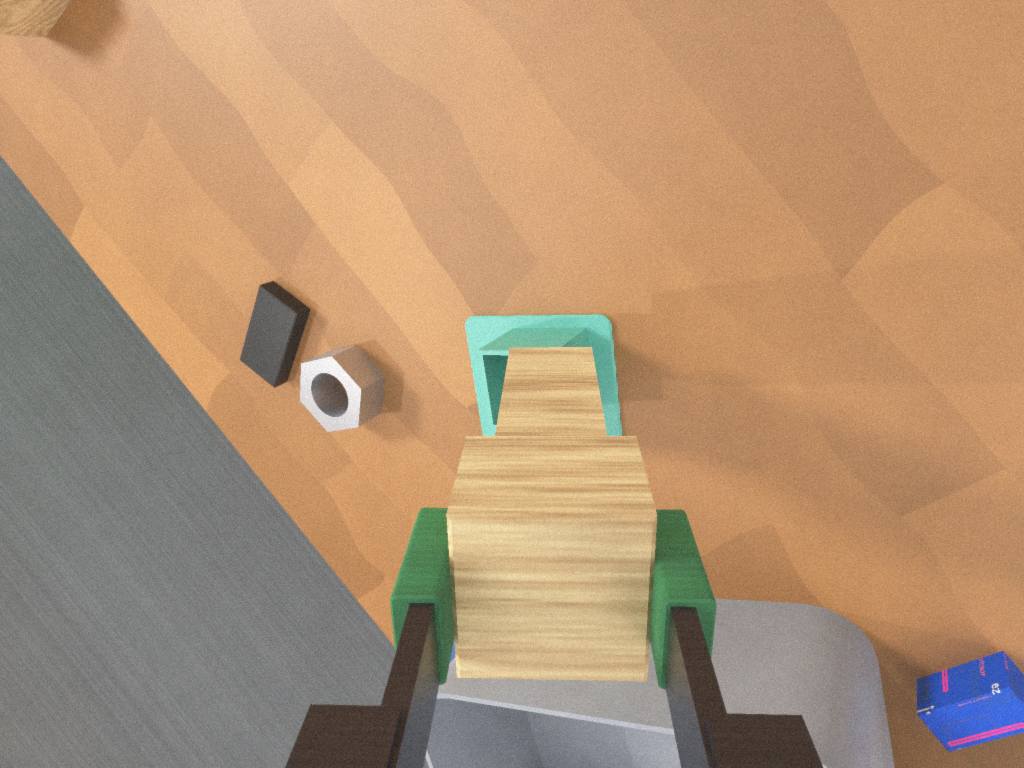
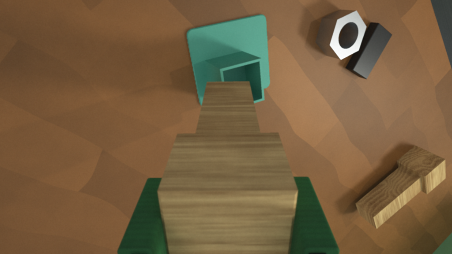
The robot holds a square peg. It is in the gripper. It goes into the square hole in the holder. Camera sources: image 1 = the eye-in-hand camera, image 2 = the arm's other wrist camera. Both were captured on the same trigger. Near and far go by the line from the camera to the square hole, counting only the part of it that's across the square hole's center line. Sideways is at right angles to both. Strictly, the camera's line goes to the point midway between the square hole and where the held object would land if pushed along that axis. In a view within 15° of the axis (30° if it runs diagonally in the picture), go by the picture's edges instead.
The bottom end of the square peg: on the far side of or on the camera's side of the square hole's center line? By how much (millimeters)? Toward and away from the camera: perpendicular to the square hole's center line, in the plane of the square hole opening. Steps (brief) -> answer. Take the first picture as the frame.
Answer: The first picture: tip at (550, 385), square hole at (521, 392)
The second picture: tip at (228, 101), square hole at (243, 85)
Let g be the gap along the axis, d the offset away from the first picture's camera, and s the offset downward in the first picture
s ≈ 5.4 mm
In the first picture it looks -10.5 mm out along the axis: 0.57 g + 0.82 d - 0.01 s = -10.5
In the second picture it looks 16.0 mm across the axis (down is positive): -0.98 d - 0.21 s = 16.0
Solving: g = 6.8 mm, d = -17.5 mm
Answer: 17.5 mm to the camera's side
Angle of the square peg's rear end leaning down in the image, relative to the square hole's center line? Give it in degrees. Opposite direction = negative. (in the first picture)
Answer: 16
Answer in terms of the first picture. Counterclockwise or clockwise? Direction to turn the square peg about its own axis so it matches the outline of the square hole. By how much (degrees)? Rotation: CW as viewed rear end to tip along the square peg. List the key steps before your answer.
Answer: Across its tip, its midline runs from (510, 385) to (591, 385)
Matched to the square hole, that would run from (511, 390) to (590, 380)
So it's rolled about 7° clockwise
Answer: 7° counterclockwise
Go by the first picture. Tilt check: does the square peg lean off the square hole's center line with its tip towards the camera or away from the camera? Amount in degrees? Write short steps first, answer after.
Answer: Tip at (550, 385)
50 mm back along its center line: (550, 441)
If it were straight, that would be at (488, 437)
The difference has a component of 38.2 px towards the camera
At about 2.45 px/mm, that's 38.2 / 2.45 = 15.6 mm
Its rear end leans asin(15.6 / 50) = 18° that way, so its tip points away from the camera
Answer: 18° away
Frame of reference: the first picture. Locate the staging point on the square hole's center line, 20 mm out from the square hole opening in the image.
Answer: (498, 410)
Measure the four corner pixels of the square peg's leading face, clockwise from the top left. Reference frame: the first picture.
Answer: (509, 347), (591, 347), (590, 422), (511, 422)
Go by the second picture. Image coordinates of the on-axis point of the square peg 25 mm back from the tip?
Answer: (228, 114)
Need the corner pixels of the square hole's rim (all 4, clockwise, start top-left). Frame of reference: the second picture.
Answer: (222, 71), (259, 61), (262, 98), (228, 109)
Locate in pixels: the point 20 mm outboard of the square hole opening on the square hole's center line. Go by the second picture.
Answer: (256, 92)
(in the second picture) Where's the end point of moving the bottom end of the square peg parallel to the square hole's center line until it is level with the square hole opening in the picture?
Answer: (224, 98)
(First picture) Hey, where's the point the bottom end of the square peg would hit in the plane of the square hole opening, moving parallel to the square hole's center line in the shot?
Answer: (557, 379)
